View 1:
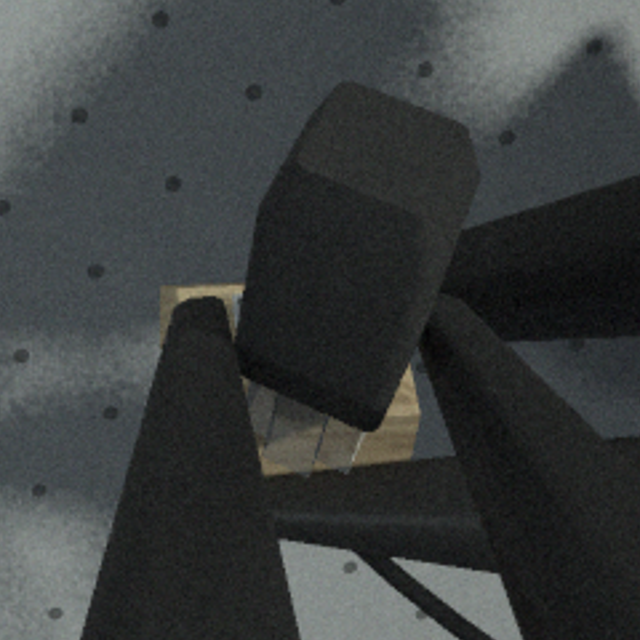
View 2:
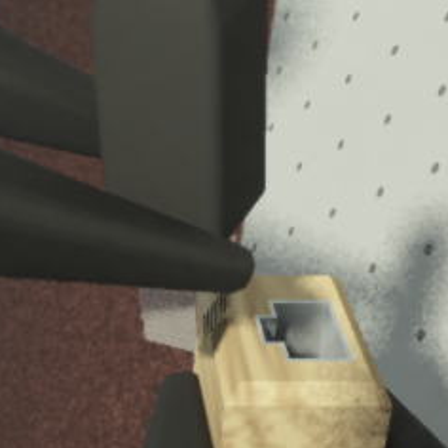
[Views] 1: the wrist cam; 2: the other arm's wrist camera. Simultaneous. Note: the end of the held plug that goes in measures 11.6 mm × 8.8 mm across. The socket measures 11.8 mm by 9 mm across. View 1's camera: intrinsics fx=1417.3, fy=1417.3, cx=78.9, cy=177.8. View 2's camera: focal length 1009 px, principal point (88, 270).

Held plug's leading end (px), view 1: (305, 424)
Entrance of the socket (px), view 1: (293, 320)
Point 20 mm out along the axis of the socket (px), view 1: (305, 199)
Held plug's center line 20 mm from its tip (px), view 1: (334, 321)
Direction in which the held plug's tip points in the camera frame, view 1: [-0.01, 0.61, 0.79]
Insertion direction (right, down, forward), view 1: [0.05, 0.67, 0.74]
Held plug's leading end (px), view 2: (191, 319)
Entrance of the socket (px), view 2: (309, 329)
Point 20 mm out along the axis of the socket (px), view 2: (329, 178)
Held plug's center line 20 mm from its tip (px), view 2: (186, 172)
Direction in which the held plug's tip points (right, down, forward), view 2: [0.08, 0.82, 0.56]
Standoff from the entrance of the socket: 1 mm
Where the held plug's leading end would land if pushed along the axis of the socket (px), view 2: (190, 327)
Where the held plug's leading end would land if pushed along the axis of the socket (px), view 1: (304, 431)
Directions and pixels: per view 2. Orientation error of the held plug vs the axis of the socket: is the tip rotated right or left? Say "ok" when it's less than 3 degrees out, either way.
Right
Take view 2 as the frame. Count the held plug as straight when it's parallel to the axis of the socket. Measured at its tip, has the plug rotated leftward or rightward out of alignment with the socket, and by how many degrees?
Rightward, 4°
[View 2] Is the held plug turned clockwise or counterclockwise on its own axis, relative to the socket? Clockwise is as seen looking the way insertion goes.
Clockwise
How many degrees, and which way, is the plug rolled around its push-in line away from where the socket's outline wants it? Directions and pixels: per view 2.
29° clockwise.
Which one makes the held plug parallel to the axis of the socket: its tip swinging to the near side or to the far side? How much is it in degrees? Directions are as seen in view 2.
4 degrees to the near side
